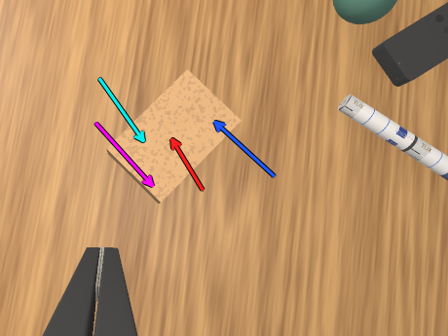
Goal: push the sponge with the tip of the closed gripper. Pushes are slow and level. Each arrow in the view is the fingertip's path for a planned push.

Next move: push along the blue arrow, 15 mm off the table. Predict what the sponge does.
It slides, and turns counterclockwise by about 15° (seen from above).
